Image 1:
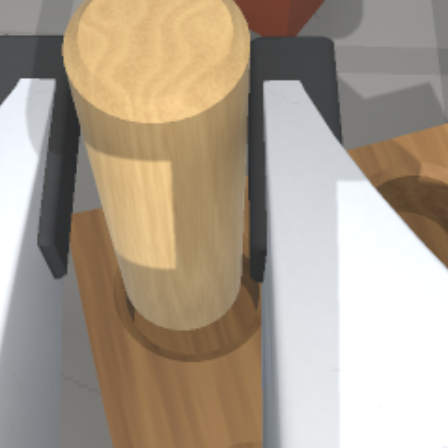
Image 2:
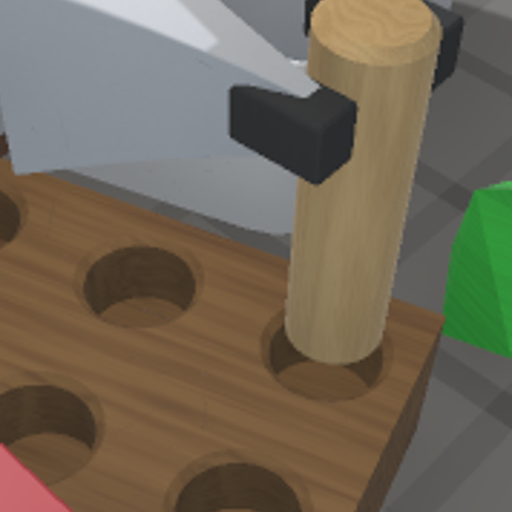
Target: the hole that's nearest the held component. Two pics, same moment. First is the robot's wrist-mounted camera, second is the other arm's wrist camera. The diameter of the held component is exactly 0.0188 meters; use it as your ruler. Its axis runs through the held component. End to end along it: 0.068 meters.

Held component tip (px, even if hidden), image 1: (183, 279)
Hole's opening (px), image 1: (192, 287)
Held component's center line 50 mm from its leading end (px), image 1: (165, 125)
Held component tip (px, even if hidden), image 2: (333, 332)
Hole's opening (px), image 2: (327, 348)
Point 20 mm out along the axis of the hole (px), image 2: (336, 276)
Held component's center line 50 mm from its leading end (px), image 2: (363, 118)
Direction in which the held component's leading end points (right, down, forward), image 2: [-0.07, 0.58, 0.81]
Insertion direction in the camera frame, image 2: [-0.07, 0.58, 0.81]
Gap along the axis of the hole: 3.7 mm
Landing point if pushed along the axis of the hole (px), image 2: (331, 344)
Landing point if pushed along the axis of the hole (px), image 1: (184, 287)

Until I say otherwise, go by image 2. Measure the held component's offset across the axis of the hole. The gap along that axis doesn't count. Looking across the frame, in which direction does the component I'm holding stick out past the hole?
To the right.

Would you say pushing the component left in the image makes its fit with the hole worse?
No

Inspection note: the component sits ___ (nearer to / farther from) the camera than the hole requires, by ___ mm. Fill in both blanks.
Farther from, 1.1 mm

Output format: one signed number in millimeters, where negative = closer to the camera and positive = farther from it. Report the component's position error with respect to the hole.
1.1

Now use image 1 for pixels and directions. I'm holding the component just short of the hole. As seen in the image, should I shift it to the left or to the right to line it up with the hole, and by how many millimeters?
To the right, 1.3 mm

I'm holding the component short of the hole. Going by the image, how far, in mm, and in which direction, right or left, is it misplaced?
1.3 mm, left
